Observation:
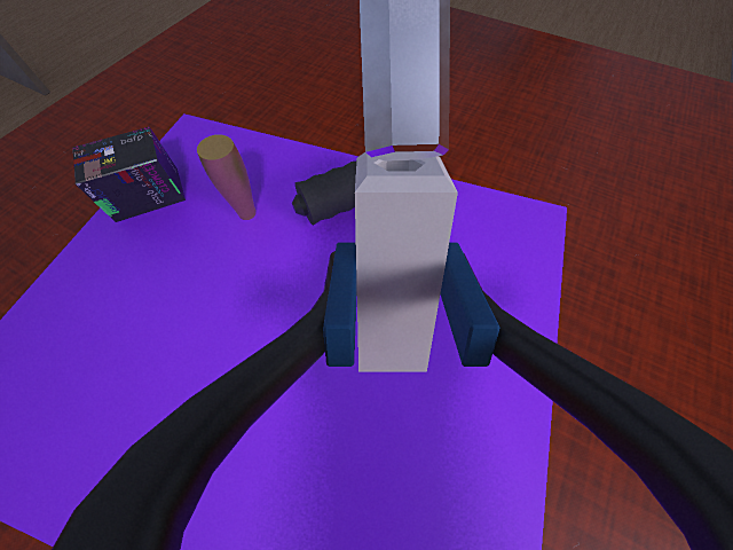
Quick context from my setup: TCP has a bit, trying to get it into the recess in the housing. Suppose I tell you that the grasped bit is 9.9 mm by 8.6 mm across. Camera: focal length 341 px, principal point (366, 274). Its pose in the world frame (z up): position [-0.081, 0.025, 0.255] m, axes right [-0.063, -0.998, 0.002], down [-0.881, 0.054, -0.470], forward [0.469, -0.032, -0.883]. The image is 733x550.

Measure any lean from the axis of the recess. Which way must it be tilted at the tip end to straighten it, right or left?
left
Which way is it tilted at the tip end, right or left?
right
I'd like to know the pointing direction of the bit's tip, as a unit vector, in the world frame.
[-0.77, 0.01, -0.64]
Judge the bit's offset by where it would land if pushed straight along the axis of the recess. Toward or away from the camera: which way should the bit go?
Away from the camera
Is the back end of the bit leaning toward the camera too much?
No
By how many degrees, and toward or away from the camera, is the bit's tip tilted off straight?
25 degrees, toward the camera.
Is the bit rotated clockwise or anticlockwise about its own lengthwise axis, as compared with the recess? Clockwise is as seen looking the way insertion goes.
Anticlockwise
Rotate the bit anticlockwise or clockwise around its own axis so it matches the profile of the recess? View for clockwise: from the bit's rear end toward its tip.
Clockwise
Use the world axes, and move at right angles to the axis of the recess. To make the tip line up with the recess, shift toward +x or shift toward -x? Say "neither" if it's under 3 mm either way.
+x
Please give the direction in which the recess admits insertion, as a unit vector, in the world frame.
[-0.41, 0.02, -0.91]
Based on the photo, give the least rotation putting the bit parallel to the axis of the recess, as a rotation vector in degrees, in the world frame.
[1, -26, -1]
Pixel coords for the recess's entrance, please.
(399, 162)
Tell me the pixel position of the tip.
(407, 156)
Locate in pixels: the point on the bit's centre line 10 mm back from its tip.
(406, 61)
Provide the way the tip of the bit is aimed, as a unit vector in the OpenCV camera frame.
[0.04, 0.98, 0.20]
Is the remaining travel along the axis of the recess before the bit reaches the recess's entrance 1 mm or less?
No
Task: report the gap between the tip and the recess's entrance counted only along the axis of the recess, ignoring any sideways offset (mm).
12.8 mm
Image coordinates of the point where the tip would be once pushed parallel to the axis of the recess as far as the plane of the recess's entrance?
(400, 248)
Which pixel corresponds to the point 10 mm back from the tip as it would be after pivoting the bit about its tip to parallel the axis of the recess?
(414, 54)
